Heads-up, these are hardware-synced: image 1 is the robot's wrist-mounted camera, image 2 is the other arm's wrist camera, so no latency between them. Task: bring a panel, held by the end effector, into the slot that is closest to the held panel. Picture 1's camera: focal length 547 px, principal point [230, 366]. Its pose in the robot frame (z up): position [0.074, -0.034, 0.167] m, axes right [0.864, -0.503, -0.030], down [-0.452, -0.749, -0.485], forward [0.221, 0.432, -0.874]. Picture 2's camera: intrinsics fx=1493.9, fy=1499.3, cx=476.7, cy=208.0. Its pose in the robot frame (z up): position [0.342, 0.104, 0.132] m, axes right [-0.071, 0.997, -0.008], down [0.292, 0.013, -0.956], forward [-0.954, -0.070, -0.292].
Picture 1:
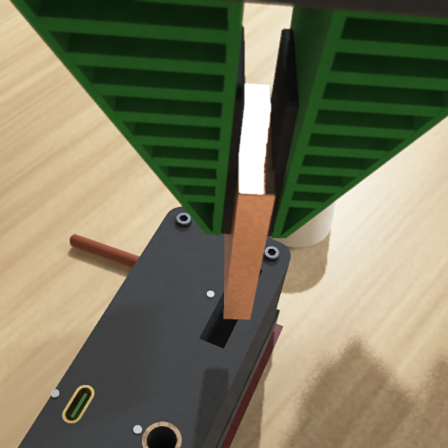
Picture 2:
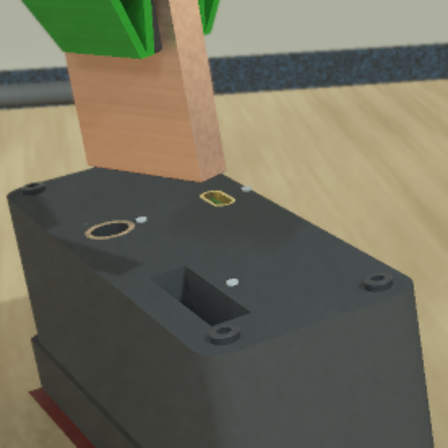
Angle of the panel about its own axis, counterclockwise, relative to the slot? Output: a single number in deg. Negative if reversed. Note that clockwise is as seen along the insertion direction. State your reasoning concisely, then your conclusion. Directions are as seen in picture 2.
Across its leading end, its midline runs from [142, 174] to [168, 163]
Matched to the slot, that would run from [139, 173] to [172, 164]
So it's rolled about 23° counterclockwise
=> 23
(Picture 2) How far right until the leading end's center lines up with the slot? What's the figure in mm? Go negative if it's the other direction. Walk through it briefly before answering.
Leading end at [155, 168], slot at [197, 294]
Gap along the axis ≈ 21.2 mm
Pushed straight in, it lands at [178, 288]
Its miss has a component of 18.1 px left
Scale that way ≈ 6.15 px/mm
Offset = 18.1 / 6.15 = 2.9 mm
=> 2.9
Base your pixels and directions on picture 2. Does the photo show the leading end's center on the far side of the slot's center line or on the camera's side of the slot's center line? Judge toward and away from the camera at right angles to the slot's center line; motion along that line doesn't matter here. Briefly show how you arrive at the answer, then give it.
Picture 2: leading end at [155, 168], slot at [197, 294]
Picture 1: leading end at [236, 270], slot at [232, 303]
Let g be the gap along the axis, d the offset away from picture 2's camera, and s the offset to the right in picture 2
s ≈ -2.9 mm
In picture 2 it looks 21.2 mm out along the axis: 0.93 g + 0.38 d = 21.2
In picture 1 it looks 7.4 mm out along the axis: 0.55 g - 0.68 d + 0.48 s = 7.4
Solving: g = 21.1 mm, d = 4.1 mm
=> Far side
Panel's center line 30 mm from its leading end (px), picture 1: [250, 170]
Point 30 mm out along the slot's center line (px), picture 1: [242, 227]
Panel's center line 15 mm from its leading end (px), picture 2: [139, 79]
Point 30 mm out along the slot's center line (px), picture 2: [166, 120]
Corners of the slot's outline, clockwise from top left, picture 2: [147, 277], [185, 265], [251, 312], [211, 326]
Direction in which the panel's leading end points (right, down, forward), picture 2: [0.10, 0.93, 0.35]
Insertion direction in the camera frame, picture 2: [0.10, 0.93, 0.35]
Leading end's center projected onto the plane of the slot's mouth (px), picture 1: [230, 319]
